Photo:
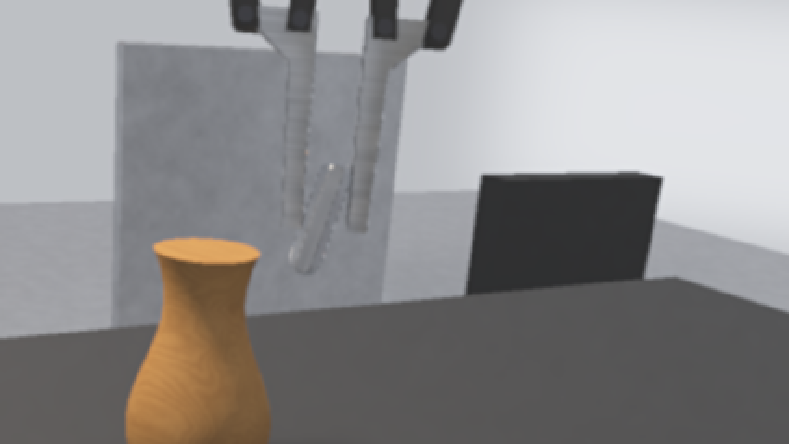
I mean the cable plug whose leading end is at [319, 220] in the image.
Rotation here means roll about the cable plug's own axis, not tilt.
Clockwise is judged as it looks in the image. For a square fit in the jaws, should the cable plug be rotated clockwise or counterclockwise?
counterclockwise

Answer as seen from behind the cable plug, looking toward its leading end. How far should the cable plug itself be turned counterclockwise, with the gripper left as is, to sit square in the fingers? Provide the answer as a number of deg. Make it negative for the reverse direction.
-14.7
